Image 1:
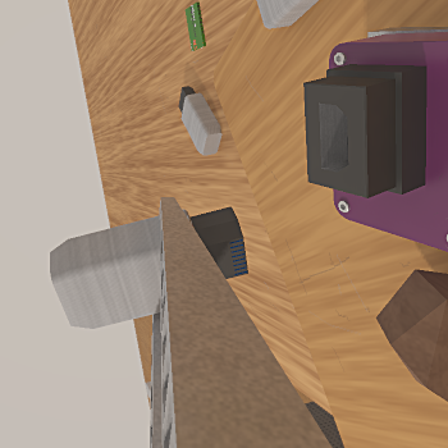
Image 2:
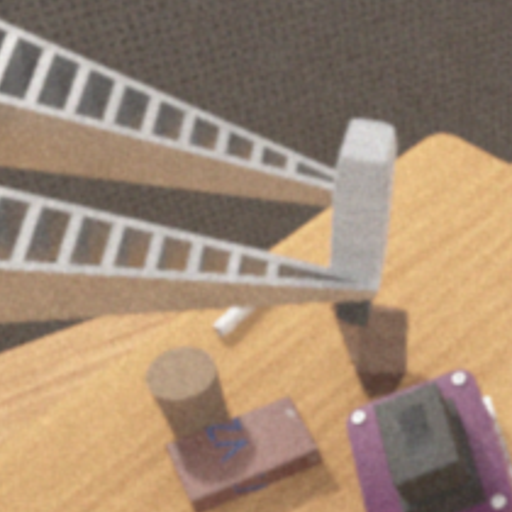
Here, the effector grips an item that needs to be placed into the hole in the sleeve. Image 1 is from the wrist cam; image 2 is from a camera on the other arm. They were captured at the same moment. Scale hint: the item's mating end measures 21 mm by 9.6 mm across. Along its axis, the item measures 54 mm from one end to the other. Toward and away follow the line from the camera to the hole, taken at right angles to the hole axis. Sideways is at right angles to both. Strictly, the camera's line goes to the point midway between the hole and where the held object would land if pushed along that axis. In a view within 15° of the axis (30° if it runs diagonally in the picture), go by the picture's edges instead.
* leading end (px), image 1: (240, 244)
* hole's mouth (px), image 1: (333, 138)
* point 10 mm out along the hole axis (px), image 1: (310, 146)
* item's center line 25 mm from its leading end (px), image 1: (156, 265)
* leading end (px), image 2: (355, 305)
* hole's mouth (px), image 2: (414, 431)
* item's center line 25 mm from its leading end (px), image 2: (360, 233)
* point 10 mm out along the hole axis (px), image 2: (404, 414)
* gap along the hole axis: 4.04 cm
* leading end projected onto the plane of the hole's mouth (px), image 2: (399, 382)
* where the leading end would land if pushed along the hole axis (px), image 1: (337, 205)
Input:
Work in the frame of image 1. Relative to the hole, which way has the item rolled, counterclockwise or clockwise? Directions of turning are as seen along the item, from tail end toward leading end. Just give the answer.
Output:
clockwise
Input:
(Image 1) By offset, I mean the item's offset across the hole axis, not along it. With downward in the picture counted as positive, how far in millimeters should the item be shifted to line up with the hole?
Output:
-19.9 mm
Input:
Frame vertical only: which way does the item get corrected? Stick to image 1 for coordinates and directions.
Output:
Toward the top
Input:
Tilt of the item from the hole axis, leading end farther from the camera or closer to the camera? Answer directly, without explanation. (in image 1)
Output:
closer
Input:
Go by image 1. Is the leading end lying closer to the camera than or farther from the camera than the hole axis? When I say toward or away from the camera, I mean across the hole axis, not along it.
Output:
farther
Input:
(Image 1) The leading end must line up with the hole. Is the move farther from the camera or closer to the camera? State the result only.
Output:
closer
